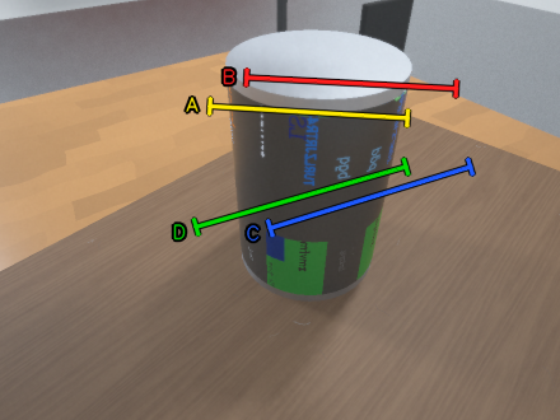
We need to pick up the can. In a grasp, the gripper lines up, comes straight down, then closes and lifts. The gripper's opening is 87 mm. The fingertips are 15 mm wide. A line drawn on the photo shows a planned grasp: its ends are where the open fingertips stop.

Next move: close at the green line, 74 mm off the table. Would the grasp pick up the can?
No.
